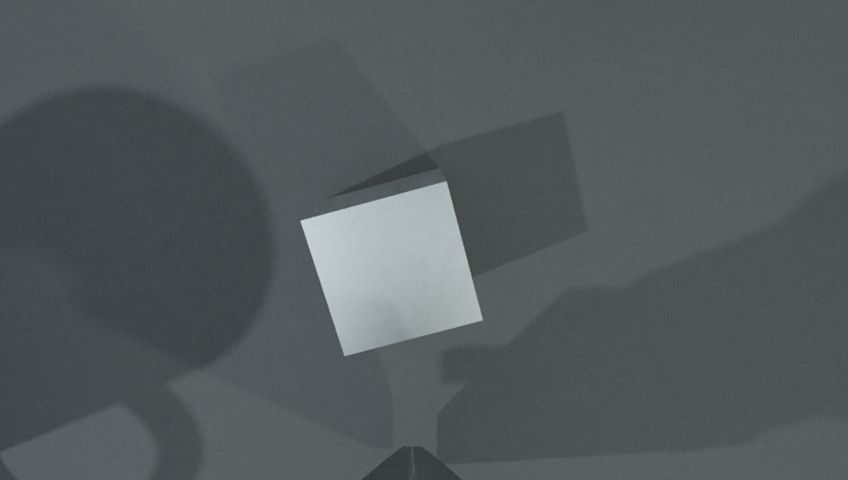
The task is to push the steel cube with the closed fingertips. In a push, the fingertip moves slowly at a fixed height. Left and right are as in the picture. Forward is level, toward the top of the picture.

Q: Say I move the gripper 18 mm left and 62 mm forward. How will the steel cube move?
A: It slides, and turns clockwise by about 35° (seen from above).
